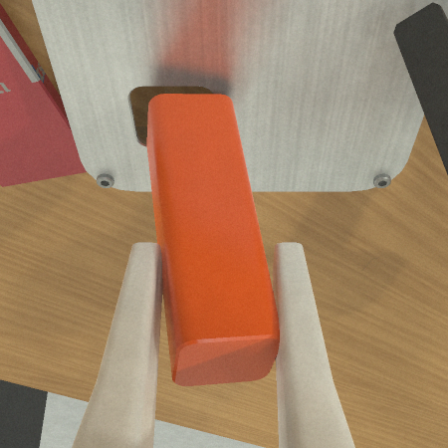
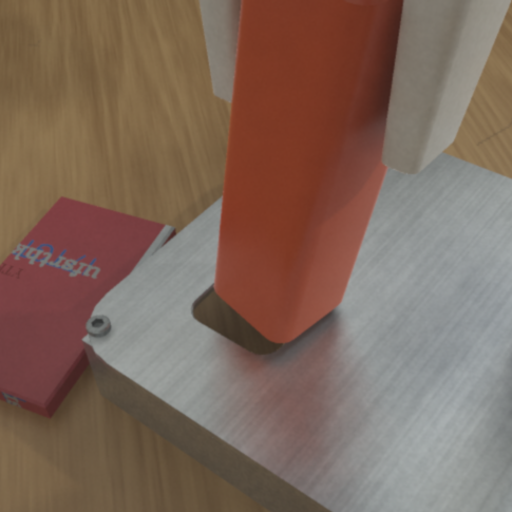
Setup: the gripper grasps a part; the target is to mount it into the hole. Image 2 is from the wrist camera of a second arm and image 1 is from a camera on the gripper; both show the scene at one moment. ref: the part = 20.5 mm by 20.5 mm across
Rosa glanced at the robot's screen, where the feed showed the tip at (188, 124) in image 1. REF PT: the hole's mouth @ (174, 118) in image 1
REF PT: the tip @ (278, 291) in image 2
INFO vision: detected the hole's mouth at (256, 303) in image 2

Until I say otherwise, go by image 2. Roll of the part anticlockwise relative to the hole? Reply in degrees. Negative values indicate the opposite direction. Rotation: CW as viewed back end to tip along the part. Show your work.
Across its tip, its midline runs from (244, 263) to (313, 321)
Matched to the hole, that would run from (240, 266) to (318, 318)
So it's rolled about 8° clockwise
=> -8
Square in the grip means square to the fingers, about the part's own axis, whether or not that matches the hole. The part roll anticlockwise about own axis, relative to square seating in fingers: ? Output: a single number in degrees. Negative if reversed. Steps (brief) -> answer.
Across its tip, its midline runs from (244, 263) to (313, 321)
Square in the fingers, that would run from (240, 266) to (318, 318)
So it's rolled about 8° clockwise
=> -8
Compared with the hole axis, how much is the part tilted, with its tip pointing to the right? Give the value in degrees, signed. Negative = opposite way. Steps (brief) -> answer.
Tip at (278, 291)
50 mm back along its center line: (329, 60)
If it were straight, that would be at (280, 45)
The difference has a component of 47.5 px to the right
At about 7.18 px/mm, that's 47.5 / 7.18 = 6.6 mm
Its back end leans asin(6.6 / 50) = 8° that way, so its tip points to the left
=> -8
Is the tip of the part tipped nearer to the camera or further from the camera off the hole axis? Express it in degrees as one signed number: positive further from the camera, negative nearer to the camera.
4
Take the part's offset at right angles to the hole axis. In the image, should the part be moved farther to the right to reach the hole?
No
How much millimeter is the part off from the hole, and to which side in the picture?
4.5 mm to the right
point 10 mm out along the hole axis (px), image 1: (172, 148)
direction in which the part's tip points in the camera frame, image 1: [-0.15, -0.85, 0.51]
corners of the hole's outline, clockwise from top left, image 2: (184, 311), (247, 253), (328, 295), (266, 359)
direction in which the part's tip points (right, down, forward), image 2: [-0.09, 0.53, 0.84]
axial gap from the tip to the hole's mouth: 4.1 mm
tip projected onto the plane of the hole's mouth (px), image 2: (278, 305)
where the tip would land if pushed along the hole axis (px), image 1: (189, 112)
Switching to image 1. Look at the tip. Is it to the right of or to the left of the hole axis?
right
